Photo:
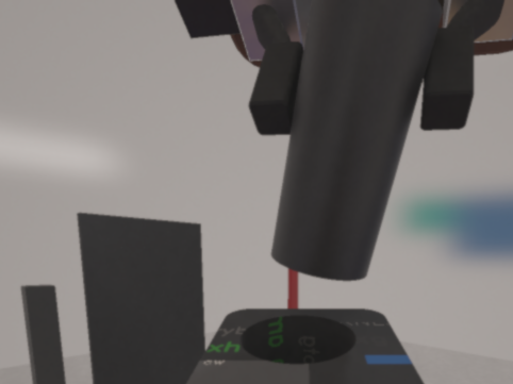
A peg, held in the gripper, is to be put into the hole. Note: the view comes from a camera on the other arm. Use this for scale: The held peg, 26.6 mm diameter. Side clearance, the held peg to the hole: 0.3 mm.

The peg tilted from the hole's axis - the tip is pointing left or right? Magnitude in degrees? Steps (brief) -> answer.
Tip at [319, 262]
50 mm back along its center line: [369, 38]
If it were straight, that would be at [322, 37]
The difference has a component of 45.6 px right
At about 4.64 px/mm, that's 45.6 / 4.64 = 9.8 mm
Its rear end leans asin(9.8 / 50) = 11° that way, so its tip points left
So: 11° left
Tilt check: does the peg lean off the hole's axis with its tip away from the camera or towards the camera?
Away
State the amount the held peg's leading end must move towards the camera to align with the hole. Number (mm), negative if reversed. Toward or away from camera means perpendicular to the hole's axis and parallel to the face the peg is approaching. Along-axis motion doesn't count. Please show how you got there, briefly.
Tip at [319, 262], hole at [298, 336]
Gap along the axis ≈ 13.3 mm
Pushed straight in, it lands at [318, 308]
Its miss has a component of 27.5 px away from the camera
Scale that way ≈ 1.44 px/mm
Offset = 27.5 / 1.44 = 19.1 mm
So: 19.1
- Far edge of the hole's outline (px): [299, 315]
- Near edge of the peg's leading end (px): [320, 278]
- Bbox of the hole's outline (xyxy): [239, 315, 356, 363]
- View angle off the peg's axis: 75°
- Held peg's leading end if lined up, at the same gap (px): [297, 281]
